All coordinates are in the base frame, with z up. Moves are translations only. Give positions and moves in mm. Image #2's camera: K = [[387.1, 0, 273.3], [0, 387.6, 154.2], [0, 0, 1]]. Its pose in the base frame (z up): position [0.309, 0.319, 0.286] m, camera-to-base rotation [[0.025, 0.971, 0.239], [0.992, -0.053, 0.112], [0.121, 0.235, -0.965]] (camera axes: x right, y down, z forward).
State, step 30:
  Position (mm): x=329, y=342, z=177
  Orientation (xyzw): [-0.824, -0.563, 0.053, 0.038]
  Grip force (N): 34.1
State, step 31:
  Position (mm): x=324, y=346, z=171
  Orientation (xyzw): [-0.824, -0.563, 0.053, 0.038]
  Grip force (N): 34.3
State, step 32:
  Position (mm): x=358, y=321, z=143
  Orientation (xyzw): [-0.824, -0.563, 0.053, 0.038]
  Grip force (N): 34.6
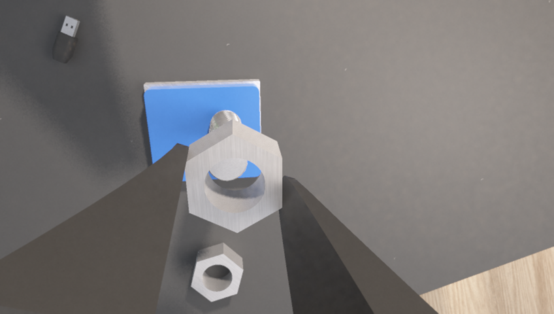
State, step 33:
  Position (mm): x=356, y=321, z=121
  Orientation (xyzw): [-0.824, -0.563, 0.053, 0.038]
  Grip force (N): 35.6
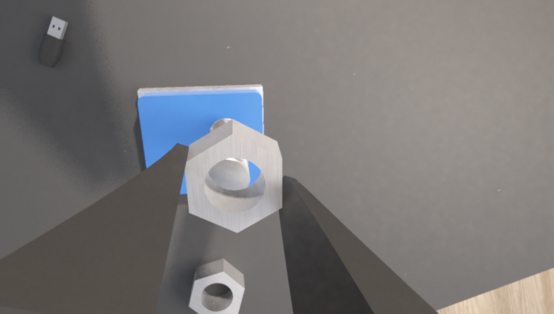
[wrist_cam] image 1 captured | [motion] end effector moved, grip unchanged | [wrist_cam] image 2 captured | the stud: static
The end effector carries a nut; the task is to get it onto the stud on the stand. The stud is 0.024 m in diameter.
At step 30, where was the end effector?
x=329, y=342, z=177
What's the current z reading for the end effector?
121 mm
